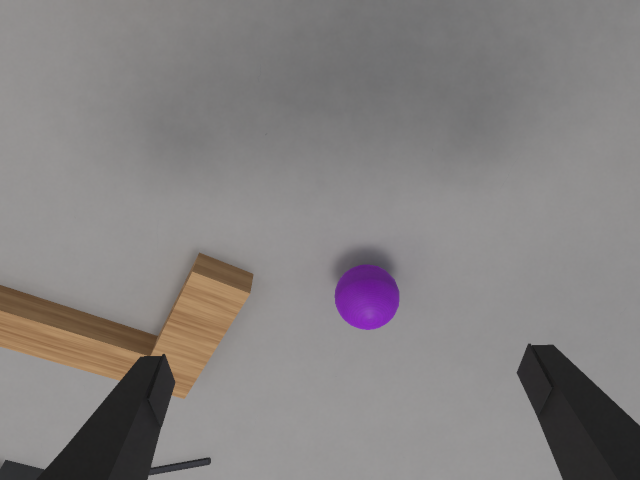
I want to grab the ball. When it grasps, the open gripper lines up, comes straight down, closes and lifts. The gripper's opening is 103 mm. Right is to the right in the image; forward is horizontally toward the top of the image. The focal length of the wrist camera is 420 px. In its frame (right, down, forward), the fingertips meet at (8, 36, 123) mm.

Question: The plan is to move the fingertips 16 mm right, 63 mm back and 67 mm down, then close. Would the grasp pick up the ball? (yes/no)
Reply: no
